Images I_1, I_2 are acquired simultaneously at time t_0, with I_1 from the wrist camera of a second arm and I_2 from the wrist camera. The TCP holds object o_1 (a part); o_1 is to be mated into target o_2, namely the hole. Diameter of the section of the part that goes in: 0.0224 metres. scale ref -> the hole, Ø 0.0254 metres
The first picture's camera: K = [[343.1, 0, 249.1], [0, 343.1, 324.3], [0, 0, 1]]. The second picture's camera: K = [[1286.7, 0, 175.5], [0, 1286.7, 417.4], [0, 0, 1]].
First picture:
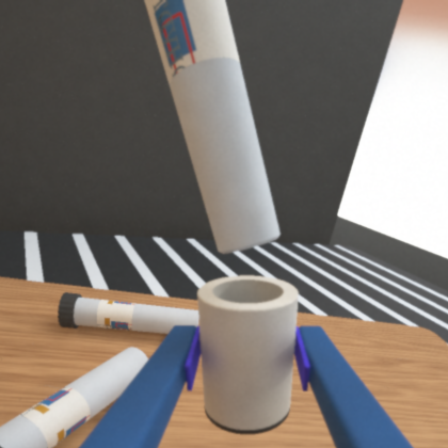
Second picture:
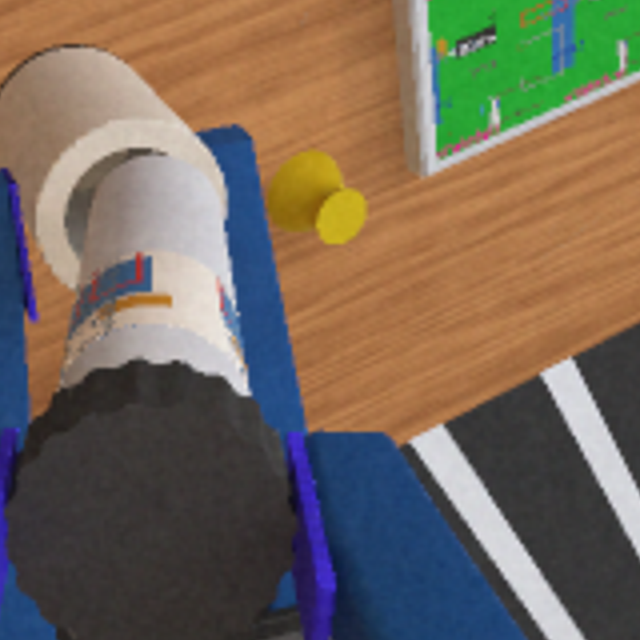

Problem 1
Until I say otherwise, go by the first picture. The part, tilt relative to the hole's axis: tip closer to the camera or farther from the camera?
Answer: closer

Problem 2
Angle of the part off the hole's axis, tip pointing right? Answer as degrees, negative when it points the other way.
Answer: 16

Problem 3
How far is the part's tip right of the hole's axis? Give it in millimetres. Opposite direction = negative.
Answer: 0.5

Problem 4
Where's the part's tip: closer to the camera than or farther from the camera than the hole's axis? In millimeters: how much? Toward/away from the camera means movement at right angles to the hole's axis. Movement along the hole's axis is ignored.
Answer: farther, 5.2 mm

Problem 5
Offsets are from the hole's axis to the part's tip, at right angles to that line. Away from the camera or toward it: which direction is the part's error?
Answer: Away from the camera.
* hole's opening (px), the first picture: (248, 290)
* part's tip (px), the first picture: (249, 245)
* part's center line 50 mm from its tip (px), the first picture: (207, 85)
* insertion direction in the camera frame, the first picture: [-0.01, 0.90, 0.43]
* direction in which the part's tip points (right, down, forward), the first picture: [0.26, 0.92, 0.29]
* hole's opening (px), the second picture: (133, 215)
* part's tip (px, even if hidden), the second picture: (156, 218)
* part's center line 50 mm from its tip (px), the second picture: (154, 325)
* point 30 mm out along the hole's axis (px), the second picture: (181, 283)
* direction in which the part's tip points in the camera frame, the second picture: [-0.01, -0.42, 0.91]
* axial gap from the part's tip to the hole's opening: 14.9 mm
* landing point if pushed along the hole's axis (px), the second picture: (133, 188)
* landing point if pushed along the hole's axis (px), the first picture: (249, 285)

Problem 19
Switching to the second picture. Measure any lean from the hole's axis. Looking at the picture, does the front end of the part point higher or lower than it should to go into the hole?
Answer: lower

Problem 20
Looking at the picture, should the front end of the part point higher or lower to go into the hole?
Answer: higher
